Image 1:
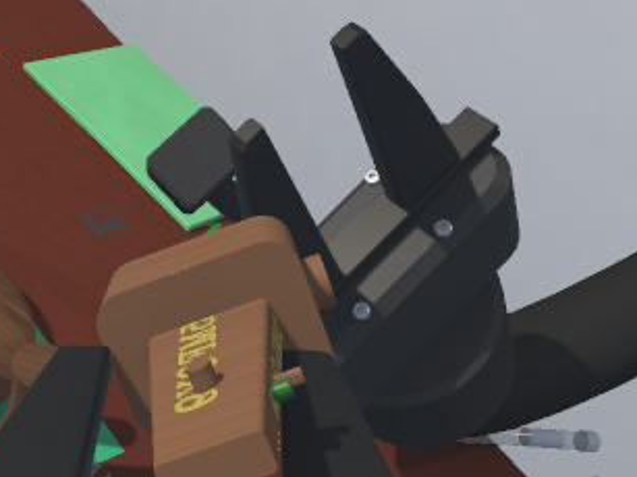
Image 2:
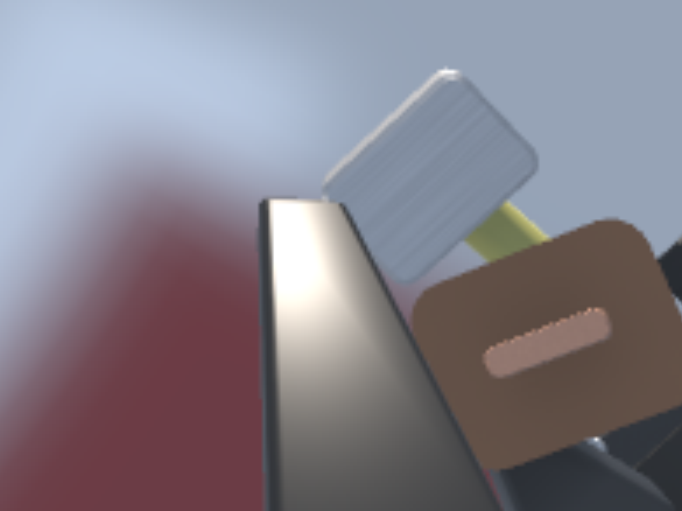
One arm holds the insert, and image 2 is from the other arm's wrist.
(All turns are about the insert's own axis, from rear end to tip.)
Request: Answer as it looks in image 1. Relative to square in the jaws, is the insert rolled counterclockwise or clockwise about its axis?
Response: Counterclockwise
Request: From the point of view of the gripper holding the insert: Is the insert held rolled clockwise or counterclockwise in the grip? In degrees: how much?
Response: 21 deg counterclockwise
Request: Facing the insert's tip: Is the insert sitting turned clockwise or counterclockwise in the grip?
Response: Clockwise
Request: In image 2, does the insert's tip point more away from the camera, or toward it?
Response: Toward
